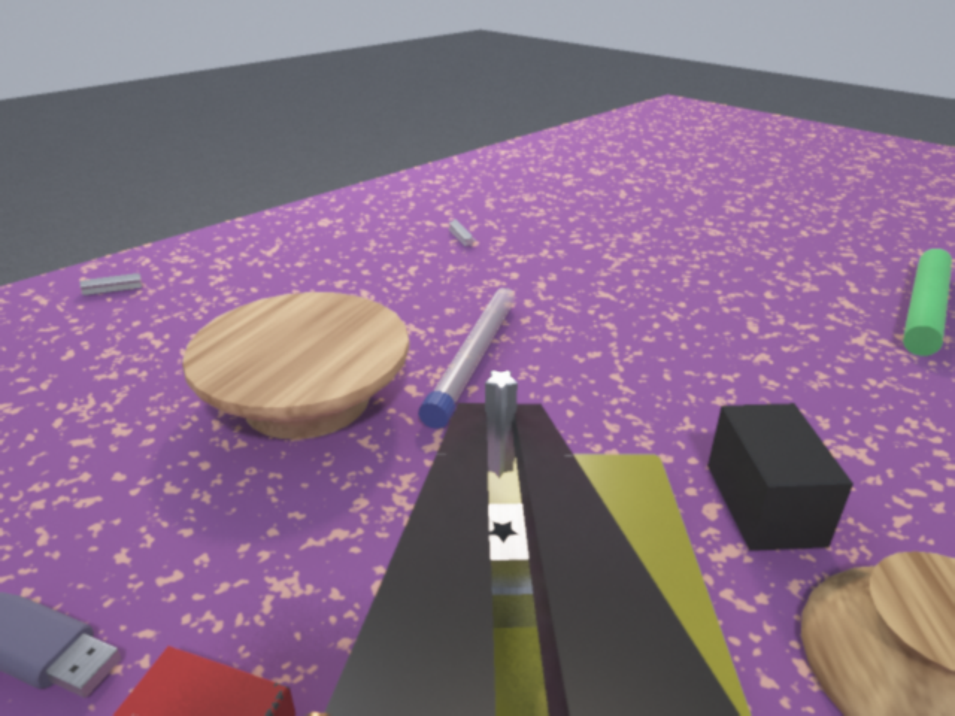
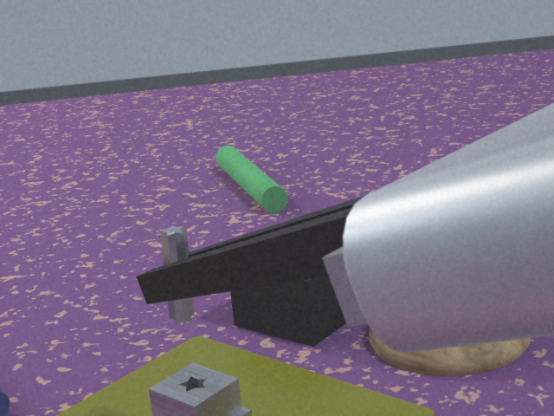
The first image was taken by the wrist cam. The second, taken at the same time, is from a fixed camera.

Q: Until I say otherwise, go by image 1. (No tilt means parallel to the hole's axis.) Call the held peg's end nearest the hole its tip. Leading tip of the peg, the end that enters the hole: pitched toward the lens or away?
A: Away
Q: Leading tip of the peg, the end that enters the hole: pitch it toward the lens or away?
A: Toward the lens
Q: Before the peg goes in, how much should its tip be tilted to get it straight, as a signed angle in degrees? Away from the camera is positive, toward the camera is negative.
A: -3°
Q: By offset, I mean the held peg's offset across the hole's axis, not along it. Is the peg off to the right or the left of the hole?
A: It's off to the left.
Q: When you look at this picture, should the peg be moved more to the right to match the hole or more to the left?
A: right
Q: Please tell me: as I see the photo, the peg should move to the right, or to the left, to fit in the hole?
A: To the right
